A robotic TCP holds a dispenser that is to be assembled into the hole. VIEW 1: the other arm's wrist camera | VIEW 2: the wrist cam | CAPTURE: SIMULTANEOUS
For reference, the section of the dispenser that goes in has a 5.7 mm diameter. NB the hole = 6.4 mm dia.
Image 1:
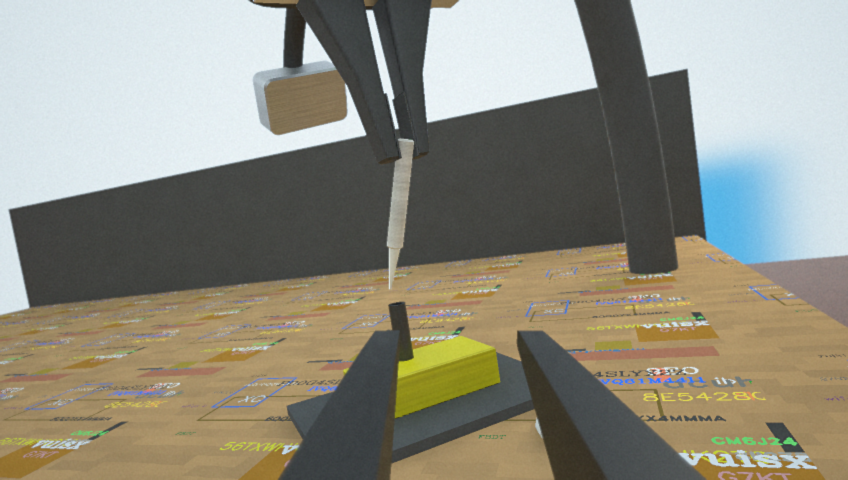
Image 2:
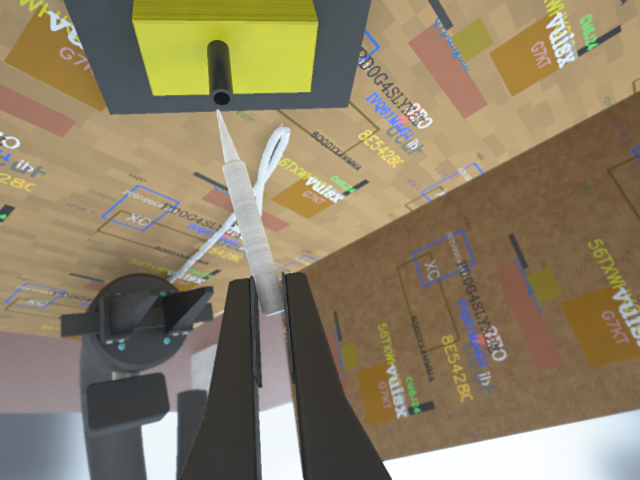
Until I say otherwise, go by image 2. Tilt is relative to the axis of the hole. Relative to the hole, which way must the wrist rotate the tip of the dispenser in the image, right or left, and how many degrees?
Right, 10 degrees
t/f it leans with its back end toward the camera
false
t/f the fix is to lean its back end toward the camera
true
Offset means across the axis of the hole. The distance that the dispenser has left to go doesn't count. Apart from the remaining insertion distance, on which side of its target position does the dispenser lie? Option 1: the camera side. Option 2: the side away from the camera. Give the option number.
1
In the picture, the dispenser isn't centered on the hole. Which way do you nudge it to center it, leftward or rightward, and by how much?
Rightward, 2 mm
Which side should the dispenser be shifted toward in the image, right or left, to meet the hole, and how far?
Right, 2 mm
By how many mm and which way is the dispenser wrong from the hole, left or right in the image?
2 mm left
